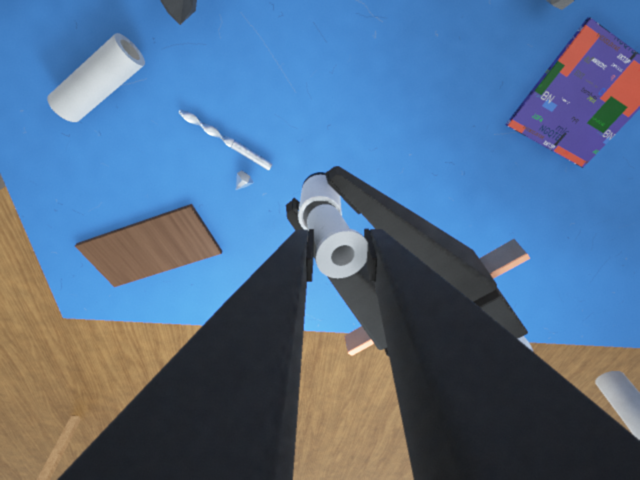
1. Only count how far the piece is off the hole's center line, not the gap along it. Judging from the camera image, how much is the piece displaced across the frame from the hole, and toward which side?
2 mm toward the right
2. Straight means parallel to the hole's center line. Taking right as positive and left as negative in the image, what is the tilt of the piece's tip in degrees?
-14.0°
